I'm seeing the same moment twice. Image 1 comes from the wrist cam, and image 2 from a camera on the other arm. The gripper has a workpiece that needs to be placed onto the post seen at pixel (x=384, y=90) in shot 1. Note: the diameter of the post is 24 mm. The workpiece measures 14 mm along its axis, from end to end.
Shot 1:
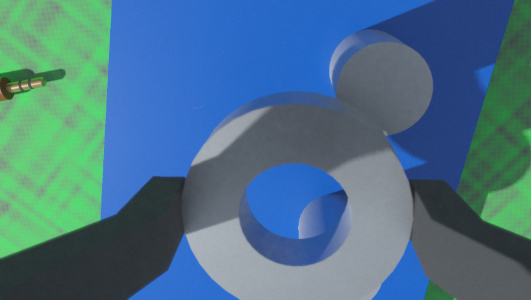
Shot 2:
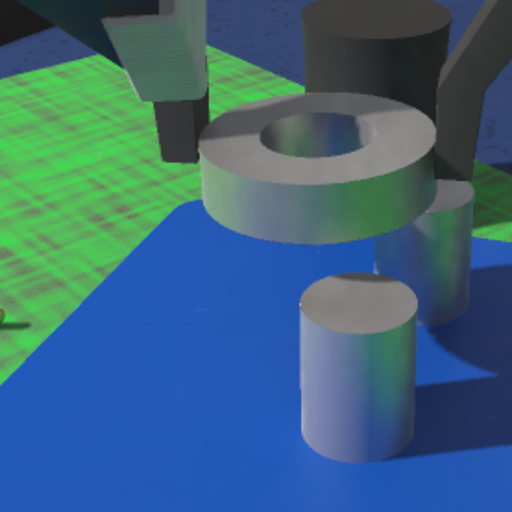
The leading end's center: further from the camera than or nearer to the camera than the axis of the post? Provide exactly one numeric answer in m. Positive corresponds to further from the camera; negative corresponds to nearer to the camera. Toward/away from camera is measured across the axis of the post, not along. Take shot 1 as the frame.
+0.0175
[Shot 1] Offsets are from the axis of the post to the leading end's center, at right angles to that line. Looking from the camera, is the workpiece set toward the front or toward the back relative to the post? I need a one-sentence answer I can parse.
It is set toward the back.
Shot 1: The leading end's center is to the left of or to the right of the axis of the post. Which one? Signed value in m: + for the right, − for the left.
-0.0274
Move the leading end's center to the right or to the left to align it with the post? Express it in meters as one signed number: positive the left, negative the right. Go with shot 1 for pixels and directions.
-0.0274
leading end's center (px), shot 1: (296, 193)
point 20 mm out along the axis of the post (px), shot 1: (398, 109)
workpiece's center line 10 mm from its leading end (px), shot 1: (295, 209)
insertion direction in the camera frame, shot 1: [0.06, -0.33, 0.94]
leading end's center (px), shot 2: (320, 190)
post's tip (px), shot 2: (424, 189)
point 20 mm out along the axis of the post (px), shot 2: (426, 113)
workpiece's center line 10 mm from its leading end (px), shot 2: (318, 149)
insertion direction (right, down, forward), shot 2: [-0.01, 0.93, 0.37]
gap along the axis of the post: 0.0100 m
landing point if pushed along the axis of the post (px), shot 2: (320, 230)
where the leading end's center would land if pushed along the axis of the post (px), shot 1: (296, 178)
